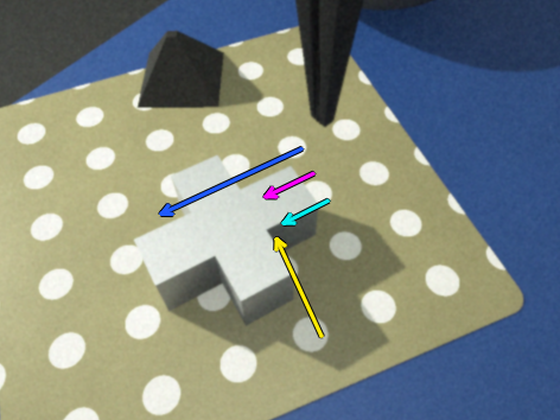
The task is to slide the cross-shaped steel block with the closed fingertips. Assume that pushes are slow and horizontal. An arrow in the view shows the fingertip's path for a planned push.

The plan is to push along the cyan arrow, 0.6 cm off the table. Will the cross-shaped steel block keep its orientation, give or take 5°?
Yes
